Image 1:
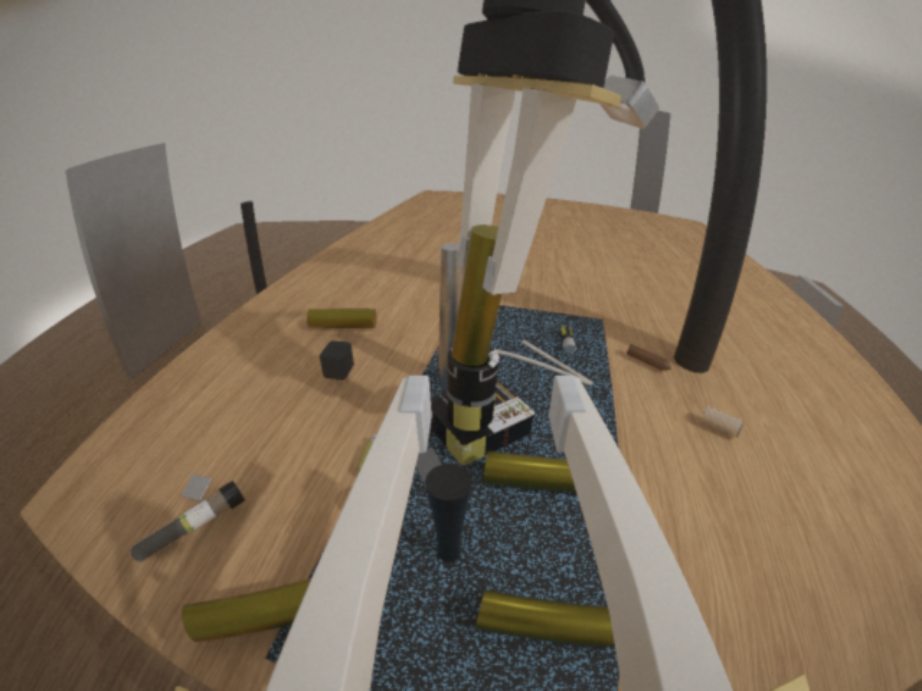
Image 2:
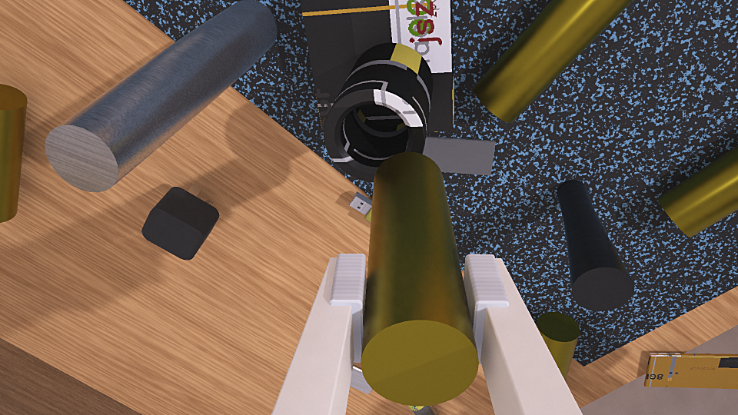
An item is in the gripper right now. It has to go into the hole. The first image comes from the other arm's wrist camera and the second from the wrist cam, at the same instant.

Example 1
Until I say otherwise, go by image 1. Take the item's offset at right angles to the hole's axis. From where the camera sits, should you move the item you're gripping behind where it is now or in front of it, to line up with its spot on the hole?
Behind

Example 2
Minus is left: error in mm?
-2.5 mm

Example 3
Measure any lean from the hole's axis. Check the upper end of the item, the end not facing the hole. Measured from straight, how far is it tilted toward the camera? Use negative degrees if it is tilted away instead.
4°

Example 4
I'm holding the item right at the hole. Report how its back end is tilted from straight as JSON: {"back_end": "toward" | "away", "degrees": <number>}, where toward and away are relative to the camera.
{"back_end": "toward", "degrees": 4}

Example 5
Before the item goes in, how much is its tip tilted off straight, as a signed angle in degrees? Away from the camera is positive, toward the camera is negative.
+4°

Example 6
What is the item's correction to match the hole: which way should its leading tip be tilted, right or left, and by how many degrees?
Right, 7 degrees
